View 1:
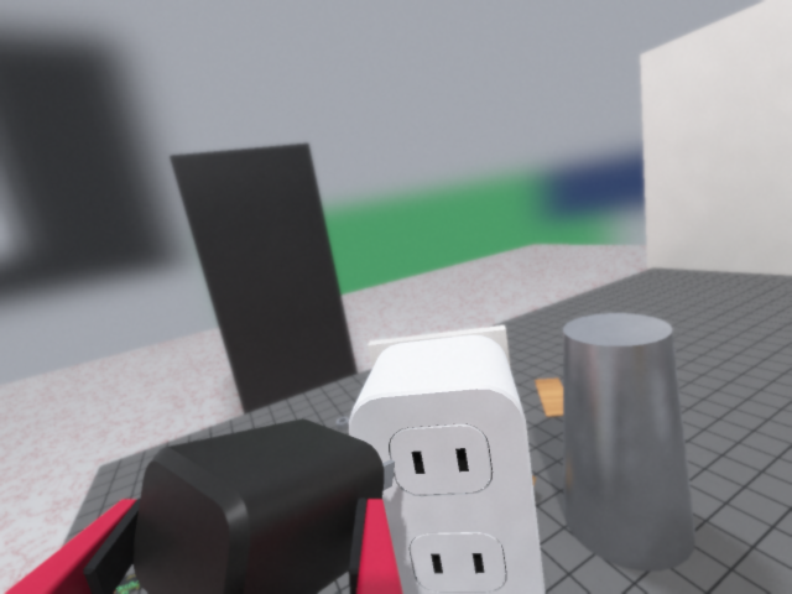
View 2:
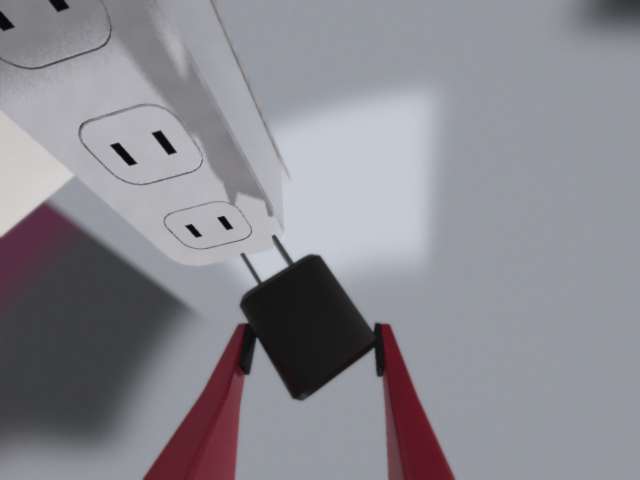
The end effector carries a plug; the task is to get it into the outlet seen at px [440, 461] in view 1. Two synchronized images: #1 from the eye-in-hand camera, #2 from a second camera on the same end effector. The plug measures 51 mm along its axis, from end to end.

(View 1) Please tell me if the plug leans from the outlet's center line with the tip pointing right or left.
Right
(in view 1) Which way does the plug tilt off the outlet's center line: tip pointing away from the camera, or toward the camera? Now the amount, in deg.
15 degrees away
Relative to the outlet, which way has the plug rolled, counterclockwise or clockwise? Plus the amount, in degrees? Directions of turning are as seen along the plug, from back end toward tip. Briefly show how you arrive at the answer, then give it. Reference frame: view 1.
Across its tip, its midline runs from [371, 476] to [374, 452]
Matched to the outlet, that would run from [373, 477] to [372, 452]
So it's rolled about 10° clockwise
Answer: 10 degrees clockwise
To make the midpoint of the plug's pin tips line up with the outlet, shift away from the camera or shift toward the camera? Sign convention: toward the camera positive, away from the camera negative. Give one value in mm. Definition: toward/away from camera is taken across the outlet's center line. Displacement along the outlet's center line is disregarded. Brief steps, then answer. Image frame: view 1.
View 1: tip at [373, 464], outlet at [440, 461]
View 2: tip at [258, 246], outlet at [209, 227]
Let g be the gap along the axis, d the offset away from view 1's camera, and s the offset to the right in view 1
s ≈ -18.0 mm
In view 1 it looks 2.7 mm out along the axis: 0.6 g + 0.79 d + 0.1 s = 2.7
In view 2 it looks 4.5 mm out along the axis: 0.77 g - 0.62 d + 0.17 s = 4.5
Solving: g = 8.9 mm, d = -1.1 mm
Answer: -1.1
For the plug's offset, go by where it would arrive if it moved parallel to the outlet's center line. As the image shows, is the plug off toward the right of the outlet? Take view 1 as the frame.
No
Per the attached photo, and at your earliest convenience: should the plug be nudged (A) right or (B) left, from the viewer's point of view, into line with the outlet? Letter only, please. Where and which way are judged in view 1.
A
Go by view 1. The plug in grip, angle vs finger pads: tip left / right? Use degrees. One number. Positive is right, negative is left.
34
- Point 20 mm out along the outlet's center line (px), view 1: [436, 516]
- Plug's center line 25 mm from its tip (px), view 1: [301, 494]
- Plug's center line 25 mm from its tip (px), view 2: [294, 303]
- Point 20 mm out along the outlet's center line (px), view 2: [202, 272]
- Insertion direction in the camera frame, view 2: [-0.11, -0.78, 0.62]
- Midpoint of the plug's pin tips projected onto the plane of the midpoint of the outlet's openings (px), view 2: [258, 228]
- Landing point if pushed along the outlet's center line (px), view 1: [379, 444]
